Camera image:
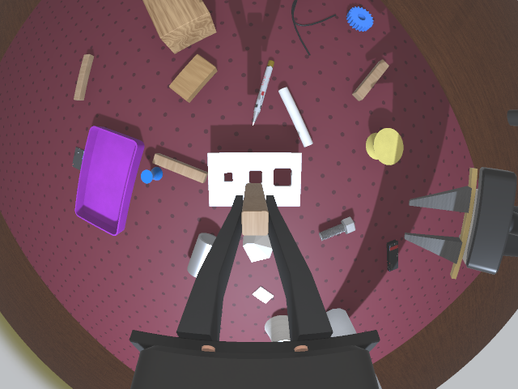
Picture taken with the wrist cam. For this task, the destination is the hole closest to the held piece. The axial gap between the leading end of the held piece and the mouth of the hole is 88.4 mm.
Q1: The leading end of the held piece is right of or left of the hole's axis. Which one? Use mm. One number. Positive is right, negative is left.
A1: -1.8
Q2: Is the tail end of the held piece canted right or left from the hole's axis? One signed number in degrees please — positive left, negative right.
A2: -1
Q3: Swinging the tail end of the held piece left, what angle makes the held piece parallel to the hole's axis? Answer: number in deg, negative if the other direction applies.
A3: 1
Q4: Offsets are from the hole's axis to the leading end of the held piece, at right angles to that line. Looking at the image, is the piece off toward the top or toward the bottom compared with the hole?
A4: It's off toward the bottom of the image.
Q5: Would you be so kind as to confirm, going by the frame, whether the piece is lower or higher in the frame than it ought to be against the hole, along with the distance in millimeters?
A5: Lower, 3.1 mm
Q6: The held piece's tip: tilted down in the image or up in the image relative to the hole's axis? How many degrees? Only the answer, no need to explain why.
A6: 2° up
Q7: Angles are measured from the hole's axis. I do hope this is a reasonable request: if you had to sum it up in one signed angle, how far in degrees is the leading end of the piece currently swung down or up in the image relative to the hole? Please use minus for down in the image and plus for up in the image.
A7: +2°
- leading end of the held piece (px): (253, 191)
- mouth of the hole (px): (255, 177)
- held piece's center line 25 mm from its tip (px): (254, 197)
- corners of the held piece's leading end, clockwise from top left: (245, 183), (262, 183), (262, 199), (245, 199)
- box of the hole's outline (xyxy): [248, 170, 262, 183]
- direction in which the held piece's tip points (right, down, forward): [-0.01, -0.26, 0.96]
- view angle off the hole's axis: 7°
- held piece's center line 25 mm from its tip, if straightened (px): (253, 196)
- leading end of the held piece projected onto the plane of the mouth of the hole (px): (254, 179)
